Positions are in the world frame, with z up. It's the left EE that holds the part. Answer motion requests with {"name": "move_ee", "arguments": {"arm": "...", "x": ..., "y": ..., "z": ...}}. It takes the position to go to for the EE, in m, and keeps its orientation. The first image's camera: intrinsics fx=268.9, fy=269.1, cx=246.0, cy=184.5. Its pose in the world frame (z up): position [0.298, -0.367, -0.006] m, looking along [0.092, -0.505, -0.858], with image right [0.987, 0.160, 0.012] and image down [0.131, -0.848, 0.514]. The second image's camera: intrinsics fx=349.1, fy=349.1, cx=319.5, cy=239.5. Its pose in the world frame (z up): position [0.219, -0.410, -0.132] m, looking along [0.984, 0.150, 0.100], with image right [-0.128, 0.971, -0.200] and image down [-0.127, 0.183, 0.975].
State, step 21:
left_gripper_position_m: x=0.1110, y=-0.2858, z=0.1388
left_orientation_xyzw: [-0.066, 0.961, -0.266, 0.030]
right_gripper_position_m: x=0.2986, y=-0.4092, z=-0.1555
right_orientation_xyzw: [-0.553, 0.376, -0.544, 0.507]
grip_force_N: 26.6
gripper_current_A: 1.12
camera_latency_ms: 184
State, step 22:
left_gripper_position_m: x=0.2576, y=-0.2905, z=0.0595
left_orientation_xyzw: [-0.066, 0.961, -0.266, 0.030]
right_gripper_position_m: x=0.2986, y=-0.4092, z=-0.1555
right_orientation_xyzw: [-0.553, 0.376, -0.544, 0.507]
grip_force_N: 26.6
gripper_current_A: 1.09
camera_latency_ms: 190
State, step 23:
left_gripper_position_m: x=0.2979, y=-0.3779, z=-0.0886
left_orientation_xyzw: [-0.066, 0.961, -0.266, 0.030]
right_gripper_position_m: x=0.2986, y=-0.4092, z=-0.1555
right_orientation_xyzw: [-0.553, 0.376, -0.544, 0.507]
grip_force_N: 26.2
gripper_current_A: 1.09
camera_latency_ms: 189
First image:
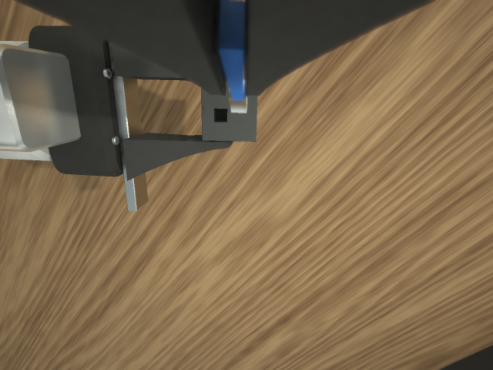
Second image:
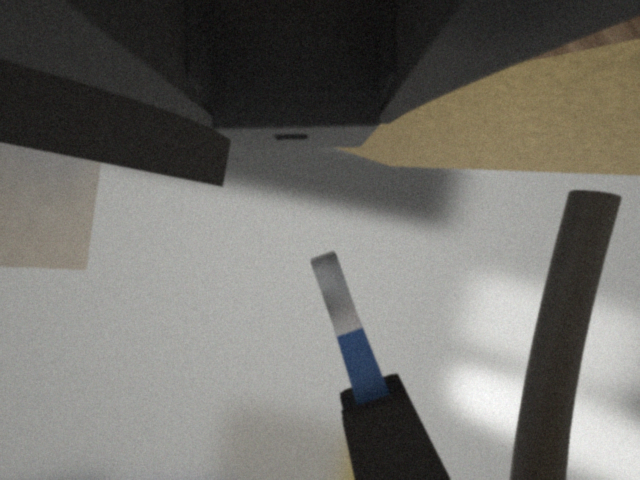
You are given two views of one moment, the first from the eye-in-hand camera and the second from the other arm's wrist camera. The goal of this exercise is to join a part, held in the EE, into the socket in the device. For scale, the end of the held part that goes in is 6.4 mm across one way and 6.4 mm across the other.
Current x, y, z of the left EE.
x=0.2979, y=-0.3779, z=-0.0886

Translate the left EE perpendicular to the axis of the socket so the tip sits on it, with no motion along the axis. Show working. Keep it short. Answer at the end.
Now at x=0.2979, y=-0.3779, z=-0.0886
Move by x=-0.0081, y=-0.0069, z=0.0016
x: 0.2979 - 0.0081 = 0.2898
y: -0.3779 - 0.0069 = -0.3848
z: -0.0886 + 0.0016 = -0.0870
Final answer: {"name": "move_ee", "arguments": {"arm": "left", "x": 0.2898, "y": -0.3848, "z": -0.0870}}

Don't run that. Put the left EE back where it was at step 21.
{"name": "move_ee", "arguments": {"arm": "left", "x": 0.1110, "y": -0.2858, "z": 0.1388}}
